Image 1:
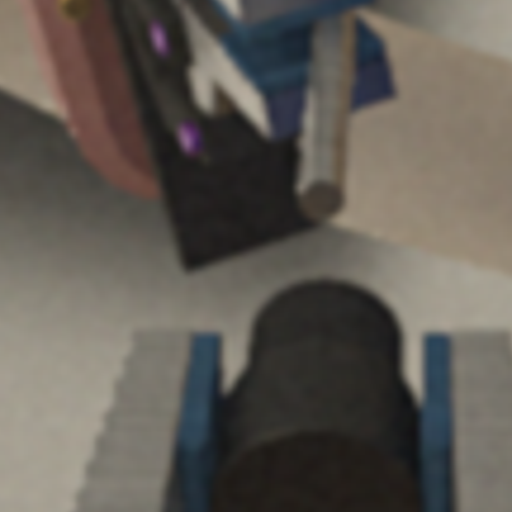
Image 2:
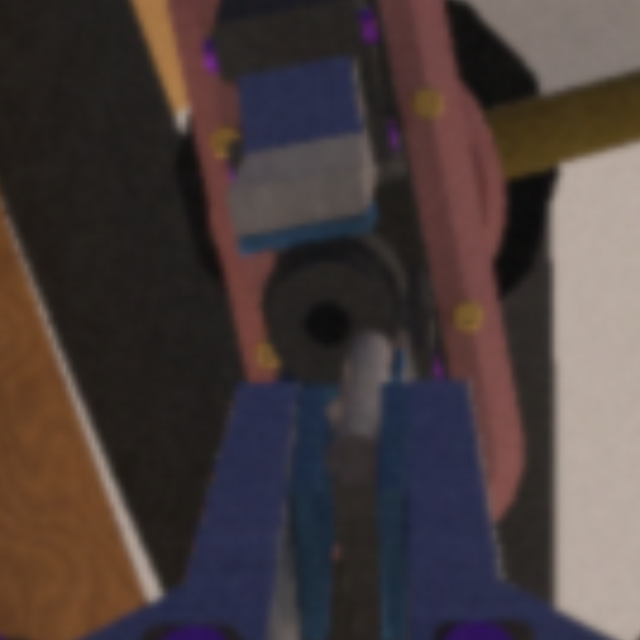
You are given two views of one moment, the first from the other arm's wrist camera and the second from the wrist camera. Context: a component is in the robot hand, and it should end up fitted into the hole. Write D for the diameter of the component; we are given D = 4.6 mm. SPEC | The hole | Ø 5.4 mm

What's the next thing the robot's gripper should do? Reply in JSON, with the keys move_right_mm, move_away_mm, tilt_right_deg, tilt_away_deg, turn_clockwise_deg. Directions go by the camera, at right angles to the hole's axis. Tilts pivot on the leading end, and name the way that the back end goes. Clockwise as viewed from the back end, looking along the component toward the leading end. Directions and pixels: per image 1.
{"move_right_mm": 1.4, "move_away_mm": 5.2, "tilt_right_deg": 0, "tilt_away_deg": 0, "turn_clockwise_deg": 0}
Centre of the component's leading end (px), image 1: [321, 200]
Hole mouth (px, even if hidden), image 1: [327, 344]
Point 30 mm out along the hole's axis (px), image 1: [337, 181]
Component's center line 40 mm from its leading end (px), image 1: [335, 25]
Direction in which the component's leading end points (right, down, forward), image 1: [0.00, 0.56, -0.83]
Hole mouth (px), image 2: [327, 324]
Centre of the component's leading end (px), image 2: [369, 353]
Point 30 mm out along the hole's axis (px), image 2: [311, 380]
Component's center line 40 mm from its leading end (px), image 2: [354, 446]
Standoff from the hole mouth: 17 mm
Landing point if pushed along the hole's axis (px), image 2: [374, 324]
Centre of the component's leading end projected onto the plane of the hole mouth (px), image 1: [314, 295]
